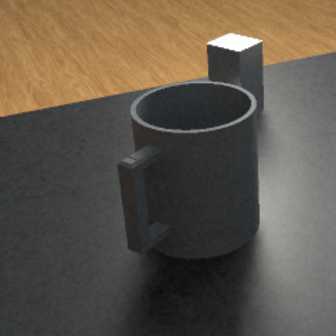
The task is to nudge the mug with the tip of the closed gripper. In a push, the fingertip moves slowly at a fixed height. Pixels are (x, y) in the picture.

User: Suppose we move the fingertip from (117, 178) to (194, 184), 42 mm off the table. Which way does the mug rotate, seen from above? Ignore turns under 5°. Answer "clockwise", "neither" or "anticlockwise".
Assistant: anticlockwise
